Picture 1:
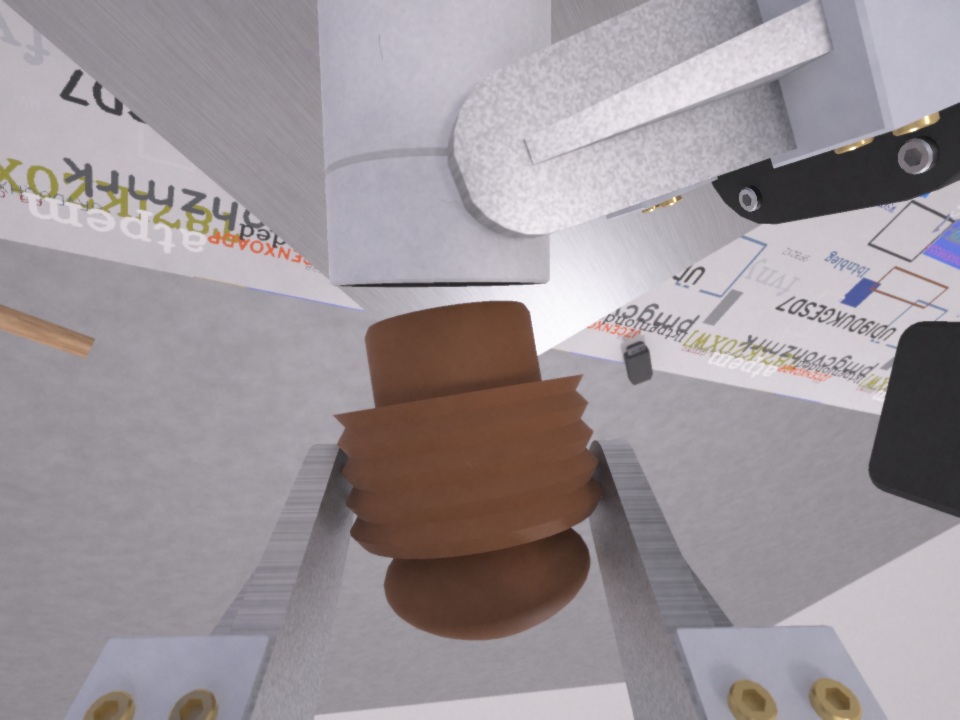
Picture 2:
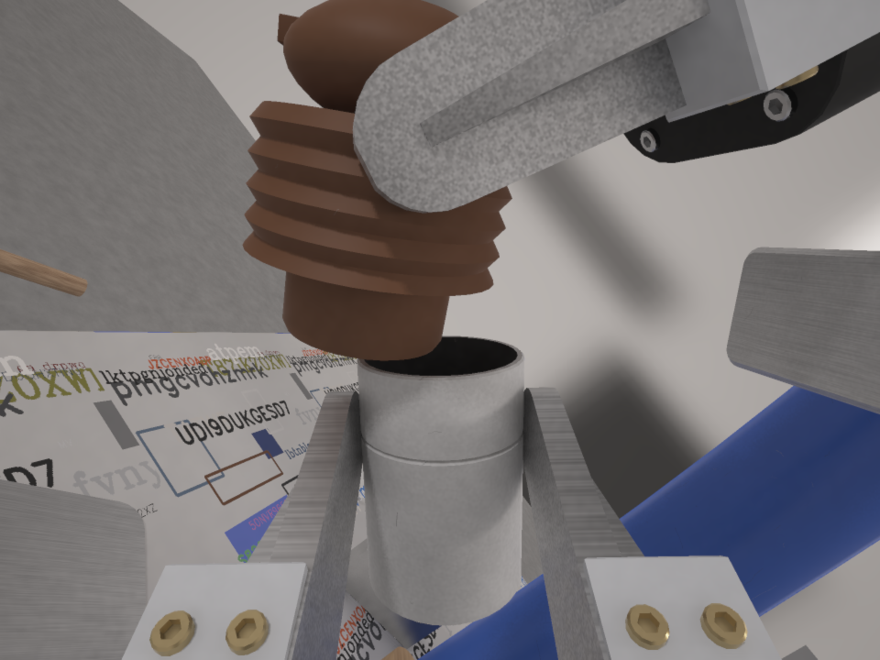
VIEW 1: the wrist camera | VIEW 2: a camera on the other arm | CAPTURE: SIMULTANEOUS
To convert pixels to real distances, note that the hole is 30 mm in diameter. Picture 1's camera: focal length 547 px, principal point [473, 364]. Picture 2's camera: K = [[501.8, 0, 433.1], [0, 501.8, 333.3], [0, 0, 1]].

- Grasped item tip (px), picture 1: [446, 318]
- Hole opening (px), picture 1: [440, 285]
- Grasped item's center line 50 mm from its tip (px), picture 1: [492, 600]
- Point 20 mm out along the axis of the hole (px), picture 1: [443, 415]
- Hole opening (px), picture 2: [440, 353]
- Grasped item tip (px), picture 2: [363, 330]
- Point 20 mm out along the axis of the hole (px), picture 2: [438, 250]
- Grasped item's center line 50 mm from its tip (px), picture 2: [404, 32]
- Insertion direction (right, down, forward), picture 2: [0.02, 0.98, 0.21]
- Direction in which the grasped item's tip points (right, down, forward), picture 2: [-0.17, 0.93, 0.32]
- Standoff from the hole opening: 5.6 mm
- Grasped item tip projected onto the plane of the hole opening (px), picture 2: [364, 358]
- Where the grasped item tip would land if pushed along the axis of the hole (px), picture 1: [446, 286]

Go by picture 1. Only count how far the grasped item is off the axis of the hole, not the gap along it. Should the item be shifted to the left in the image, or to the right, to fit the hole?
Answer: It should be shifted to the left.

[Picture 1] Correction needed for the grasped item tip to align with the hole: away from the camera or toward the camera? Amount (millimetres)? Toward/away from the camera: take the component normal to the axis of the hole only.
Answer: Toward, 14.7 mm

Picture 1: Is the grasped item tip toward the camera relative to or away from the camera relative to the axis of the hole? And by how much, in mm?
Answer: Away, 14.7 mm

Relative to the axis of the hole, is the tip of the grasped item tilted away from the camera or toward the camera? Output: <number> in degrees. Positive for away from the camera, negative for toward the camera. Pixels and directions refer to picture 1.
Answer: 10

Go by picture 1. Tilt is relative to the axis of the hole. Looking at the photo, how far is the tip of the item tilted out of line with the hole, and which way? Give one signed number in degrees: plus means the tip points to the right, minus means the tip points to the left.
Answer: -8°

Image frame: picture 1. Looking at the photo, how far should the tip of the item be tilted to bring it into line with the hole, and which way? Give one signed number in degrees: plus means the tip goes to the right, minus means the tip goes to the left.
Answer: 8°
